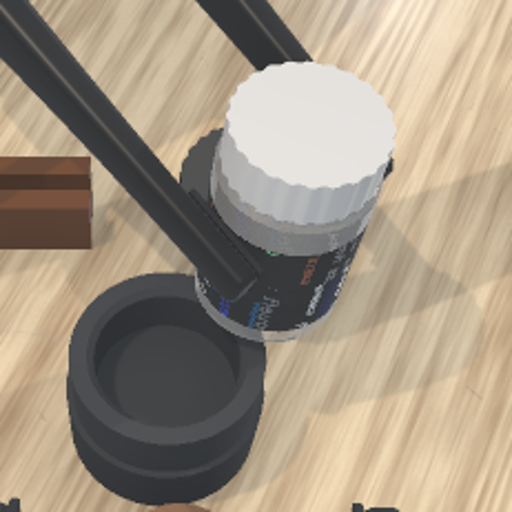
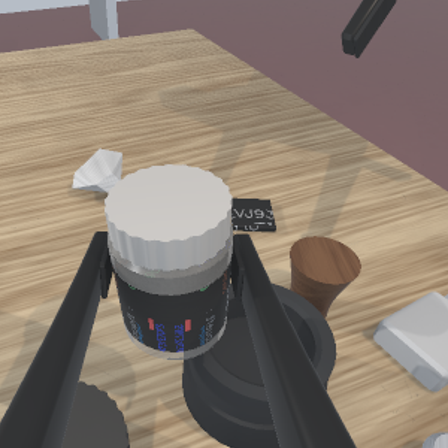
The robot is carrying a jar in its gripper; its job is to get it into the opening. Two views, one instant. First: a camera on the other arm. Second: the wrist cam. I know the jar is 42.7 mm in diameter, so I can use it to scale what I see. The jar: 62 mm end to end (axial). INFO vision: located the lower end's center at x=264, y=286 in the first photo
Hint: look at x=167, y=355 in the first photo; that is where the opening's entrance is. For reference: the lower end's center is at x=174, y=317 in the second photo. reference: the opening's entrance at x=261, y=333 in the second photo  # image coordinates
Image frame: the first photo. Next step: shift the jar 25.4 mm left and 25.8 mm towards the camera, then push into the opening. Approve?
Not yet. Swing the jar's tail end 2° left and 3° towards the camera, pivoting on its lower end. Then make that move, and guide it straight in.
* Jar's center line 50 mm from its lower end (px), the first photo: x=300, y=160
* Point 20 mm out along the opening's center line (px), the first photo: x=170, y=317
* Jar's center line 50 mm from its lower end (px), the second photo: x=169, y=227
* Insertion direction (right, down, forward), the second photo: [0.02, 0.74, 0.67]
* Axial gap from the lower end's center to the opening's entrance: 4.0 mm
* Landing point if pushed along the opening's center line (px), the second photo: x=174, y=323
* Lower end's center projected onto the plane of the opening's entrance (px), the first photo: x=262, y=294
